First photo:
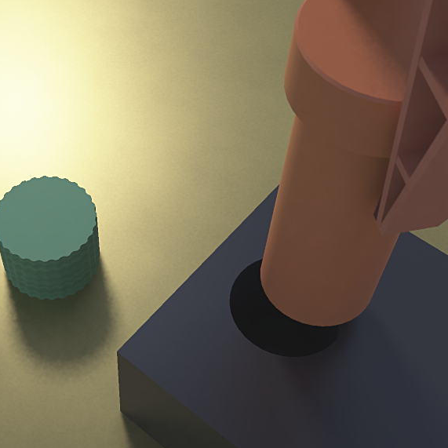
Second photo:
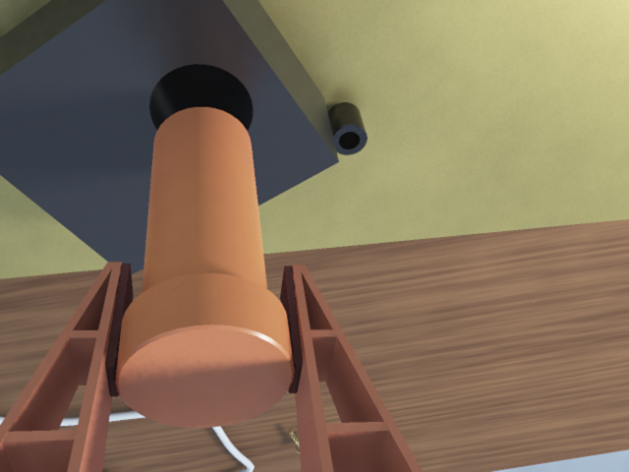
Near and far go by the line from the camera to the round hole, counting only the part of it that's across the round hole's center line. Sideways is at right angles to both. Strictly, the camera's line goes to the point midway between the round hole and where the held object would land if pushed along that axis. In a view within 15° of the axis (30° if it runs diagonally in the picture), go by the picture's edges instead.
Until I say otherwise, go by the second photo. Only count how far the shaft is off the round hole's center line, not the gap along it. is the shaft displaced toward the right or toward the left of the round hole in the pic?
toward the right
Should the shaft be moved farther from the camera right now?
No
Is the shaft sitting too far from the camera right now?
Yes
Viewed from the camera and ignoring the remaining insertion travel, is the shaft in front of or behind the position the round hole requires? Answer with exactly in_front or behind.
behind
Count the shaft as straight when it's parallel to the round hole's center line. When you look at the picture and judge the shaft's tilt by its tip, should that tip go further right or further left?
The tip should go further right.
